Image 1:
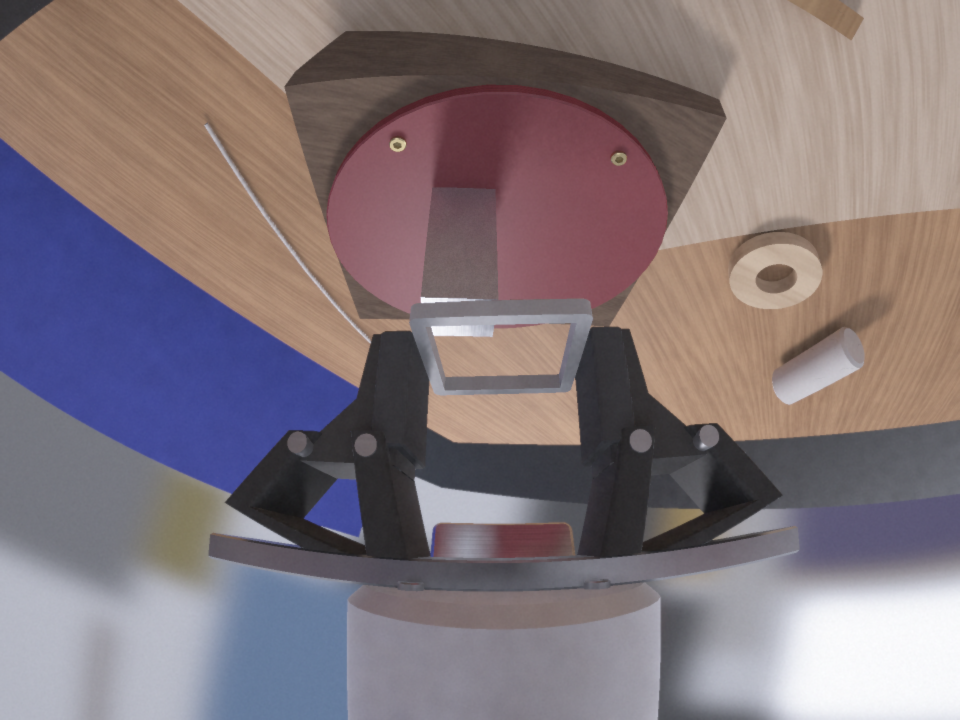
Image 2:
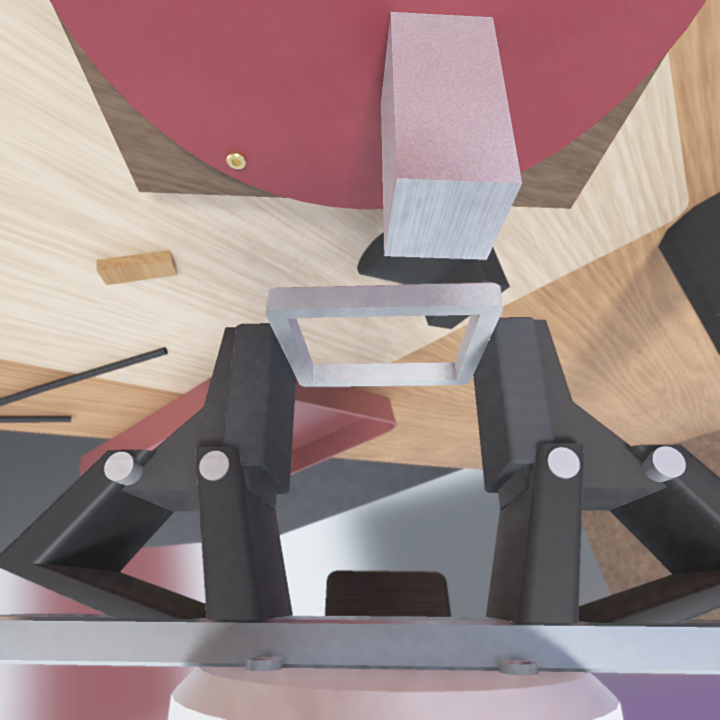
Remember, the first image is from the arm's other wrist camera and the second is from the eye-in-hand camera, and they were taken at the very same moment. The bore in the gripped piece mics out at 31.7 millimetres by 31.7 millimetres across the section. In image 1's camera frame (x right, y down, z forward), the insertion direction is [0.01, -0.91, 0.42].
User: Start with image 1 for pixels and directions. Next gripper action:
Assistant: Tilt the gripped piece's tail end 3° away from the camera, pivoting on its leading end. Twist it 6° clockwise, as seen from its tail end. Shift the gripped piece 11.3 mm left and 13.6 mm away from the camera. Then slide it straight on.
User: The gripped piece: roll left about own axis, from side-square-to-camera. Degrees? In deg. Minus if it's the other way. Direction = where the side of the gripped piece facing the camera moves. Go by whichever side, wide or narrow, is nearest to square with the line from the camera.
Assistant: 0
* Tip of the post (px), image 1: x=459, y=318
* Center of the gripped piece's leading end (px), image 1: x=501, y=346
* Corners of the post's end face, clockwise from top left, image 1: x=420, y=297, x=498, y=299, x=492, y=336, x=425, y=335
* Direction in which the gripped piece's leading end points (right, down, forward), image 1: [0.00, -0.88, 0.48]
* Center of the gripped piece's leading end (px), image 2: x=383, y=333
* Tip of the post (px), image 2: x=446, y=223
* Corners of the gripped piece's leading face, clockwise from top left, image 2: x=265, y=286, x=502, y=281, x=467, y=367, x=301, y=369
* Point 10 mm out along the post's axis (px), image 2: x=450, y=267
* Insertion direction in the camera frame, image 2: [0.01, -0.91, 0.42]
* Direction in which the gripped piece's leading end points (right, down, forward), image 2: [0.01, -0.93, 0.37]
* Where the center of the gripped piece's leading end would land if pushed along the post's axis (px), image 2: x=381, y=266
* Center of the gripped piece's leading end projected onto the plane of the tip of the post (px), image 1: x=500, y=292
